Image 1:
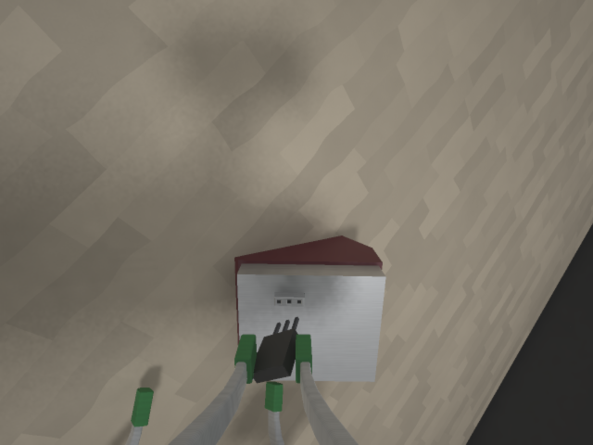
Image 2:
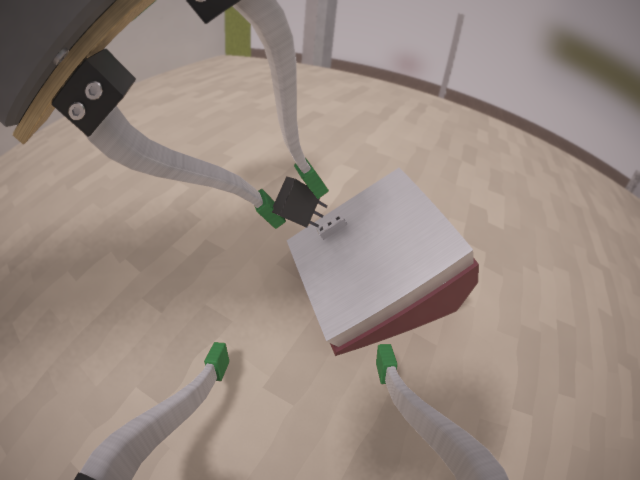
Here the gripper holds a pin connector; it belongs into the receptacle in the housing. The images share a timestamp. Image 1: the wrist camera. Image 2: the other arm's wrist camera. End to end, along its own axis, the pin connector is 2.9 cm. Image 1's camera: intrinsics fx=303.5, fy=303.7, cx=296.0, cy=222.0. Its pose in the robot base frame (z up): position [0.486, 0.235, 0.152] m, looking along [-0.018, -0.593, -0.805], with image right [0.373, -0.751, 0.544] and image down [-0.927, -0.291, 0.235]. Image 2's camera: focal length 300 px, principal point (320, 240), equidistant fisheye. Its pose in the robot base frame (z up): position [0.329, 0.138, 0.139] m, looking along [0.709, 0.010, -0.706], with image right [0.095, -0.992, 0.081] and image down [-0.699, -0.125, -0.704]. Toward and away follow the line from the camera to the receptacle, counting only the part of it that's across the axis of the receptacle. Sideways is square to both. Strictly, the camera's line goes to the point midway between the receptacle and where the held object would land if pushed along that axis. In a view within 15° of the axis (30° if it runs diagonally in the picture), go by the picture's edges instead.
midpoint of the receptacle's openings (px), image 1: (289, 302)
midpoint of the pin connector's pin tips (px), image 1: (288, 321)
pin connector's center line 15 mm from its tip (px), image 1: (279, 346)
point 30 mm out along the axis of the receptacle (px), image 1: (287, 340)
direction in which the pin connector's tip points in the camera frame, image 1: [0.22, -0.42, 0.88]
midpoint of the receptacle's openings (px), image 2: (329, 223)
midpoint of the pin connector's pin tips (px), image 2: (321, 216)
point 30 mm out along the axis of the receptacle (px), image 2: (301, 187)
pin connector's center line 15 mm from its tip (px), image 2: (303, 206)
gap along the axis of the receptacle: 1.1 cm
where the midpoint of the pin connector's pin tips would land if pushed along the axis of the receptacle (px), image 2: (331, 228)
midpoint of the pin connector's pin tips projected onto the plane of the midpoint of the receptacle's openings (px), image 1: (288, 308)

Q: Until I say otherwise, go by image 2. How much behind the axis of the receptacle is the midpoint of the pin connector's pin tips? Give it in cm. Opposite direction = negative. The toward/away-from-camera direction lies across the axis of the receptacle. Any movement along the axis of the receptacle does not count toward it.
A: -0.3

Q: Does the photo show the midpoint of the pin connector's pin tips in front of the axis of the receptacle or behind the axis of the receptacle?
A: in front

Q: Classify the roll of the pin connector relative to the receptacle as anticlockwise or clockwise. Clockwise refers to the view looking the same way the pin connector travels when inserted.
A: anticlockwise

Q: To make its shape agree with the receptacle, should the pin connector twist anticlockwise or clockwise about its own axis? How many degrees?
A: 30.7 degrees clockwise

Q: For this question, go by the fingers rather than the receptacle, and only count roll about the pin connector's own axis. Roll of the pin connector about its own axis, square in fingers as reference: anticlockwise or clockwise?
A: anticlockwise

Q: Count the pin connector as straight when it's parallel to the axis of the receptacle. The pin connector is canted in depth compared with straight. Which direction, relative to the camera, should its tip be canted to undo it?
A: Toward the camera

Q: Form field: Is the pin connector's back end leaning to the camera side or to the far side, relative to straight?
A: The back end leans 8.8° to the camera side.

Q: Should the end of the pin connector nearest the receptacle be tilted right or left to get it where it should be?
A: left

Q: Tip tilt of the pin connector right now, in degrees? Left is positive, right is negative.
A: -14.1°
